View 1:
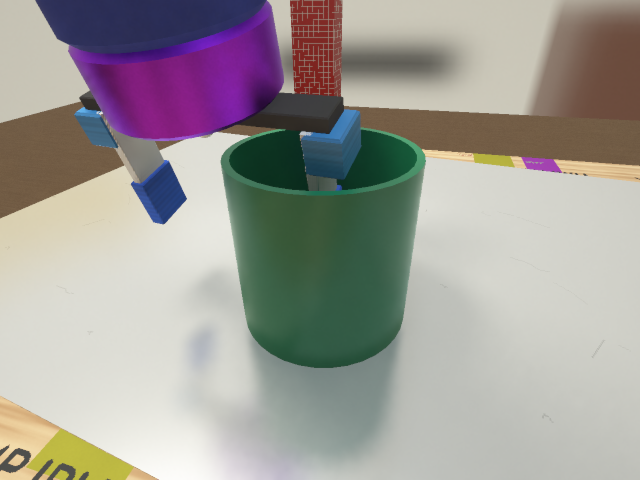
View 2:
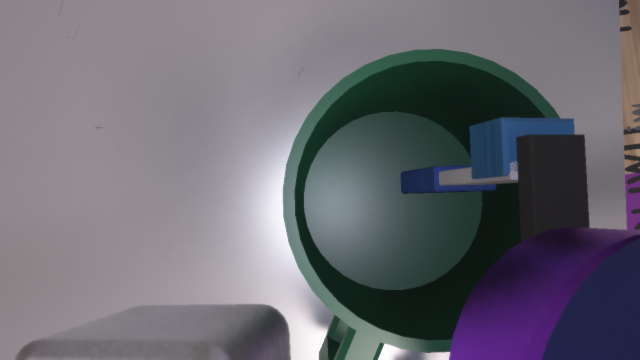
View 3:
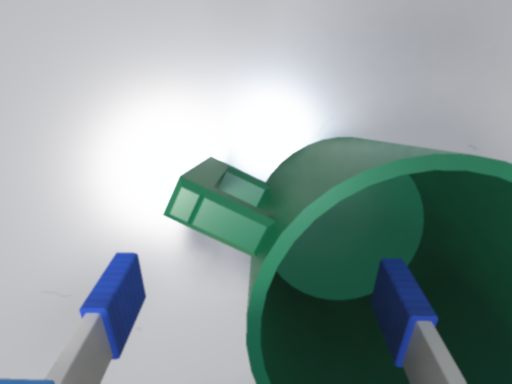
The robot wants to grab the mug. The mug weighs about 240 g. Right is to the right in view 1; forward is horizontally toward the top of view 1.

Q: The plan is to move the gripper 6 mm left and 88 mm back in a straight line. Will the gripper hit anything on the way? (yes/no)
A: yes
